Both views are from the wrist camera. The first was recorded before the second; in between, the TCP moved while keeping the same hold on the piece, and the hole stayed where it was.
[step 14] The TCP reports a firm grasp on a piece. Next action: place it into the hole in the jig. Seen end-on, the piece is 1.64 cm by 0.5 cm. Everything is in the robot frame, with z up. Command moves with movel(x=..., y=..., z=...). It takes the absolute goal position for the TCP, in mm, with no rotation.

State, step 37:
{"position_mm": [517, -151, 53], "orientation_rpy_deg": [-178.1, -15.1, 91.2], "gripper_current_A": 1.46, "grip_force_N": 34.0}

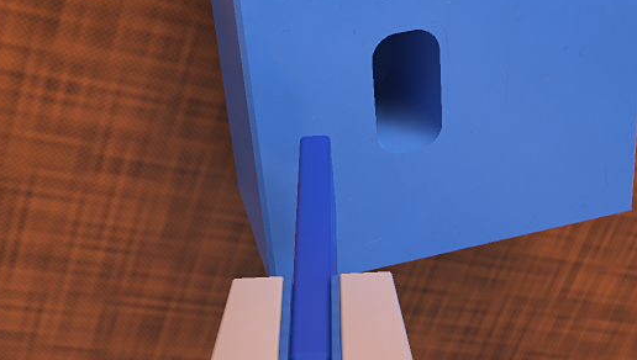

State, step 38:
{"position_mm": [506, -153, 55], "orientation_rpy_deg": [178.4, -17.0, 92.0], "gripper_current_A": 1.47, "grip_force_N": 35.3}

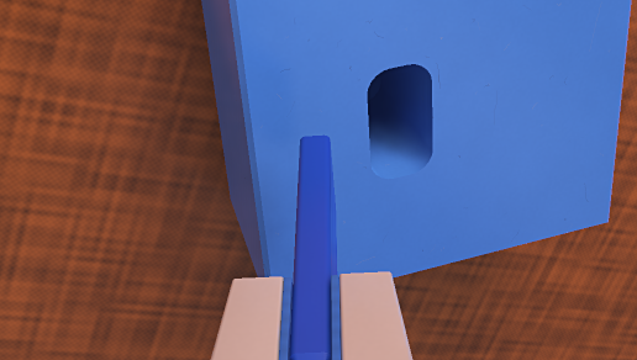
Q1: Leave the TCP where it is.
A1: movel(x=506, y=-153, z=55)

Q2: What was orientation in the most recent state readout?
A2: [178.4, -17.0, 92.0]

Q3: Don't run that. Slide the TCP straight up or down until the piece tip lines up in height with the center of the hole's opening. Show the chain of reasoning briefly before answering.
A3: Now at [506, -153, 55]
Move by [0, 0, -11]
x: 506 + 0 = 506
y: -153 + 0 = -153
z: 55 - 11 = 44
Final answer: movel(x=506, y=-153, z=44)
